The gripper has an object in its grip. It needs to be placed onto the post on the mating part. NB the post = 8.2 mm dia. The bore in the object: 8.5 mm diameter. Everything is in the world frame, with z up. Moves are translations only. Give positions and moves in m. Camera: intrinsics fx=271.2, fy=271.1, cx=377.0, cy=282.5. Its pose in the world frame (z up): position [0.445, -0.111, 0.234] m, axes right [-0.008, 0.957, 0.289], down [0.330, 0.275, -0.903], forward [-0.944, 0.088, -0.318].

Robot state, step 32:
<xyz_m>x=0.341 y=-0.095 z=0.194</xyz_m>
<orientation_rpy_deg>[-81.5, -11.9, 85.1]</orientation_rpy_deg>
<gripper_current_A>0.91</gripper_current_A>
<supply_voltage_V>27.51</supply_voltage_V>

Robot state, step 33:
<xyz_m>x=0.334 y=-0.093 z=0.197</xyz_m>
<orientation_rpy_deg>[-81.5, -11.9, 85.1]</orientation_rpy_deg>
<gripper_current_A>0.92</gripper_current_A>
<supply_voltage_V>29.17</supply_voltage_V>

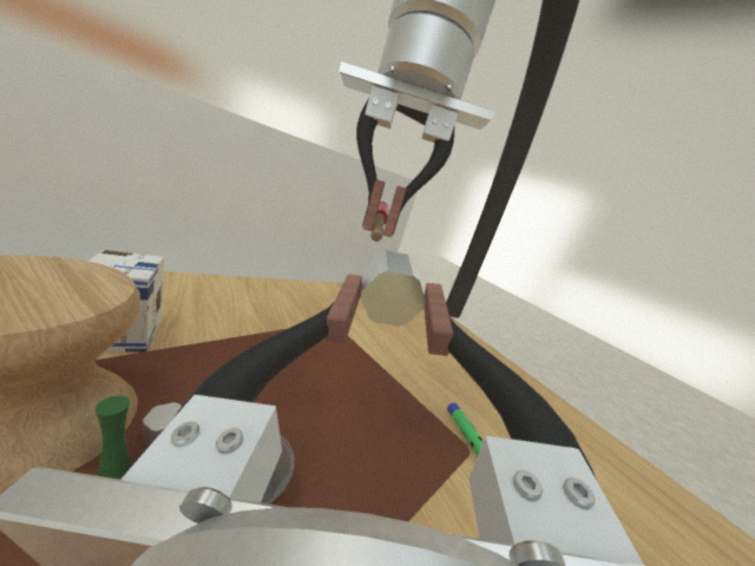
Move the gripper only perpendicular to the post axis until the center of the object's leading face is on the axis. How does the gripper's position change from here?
x=-0.001 y=-0.010 z=-0.004
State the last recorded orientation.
[-81.5, -11.9, 85.1]
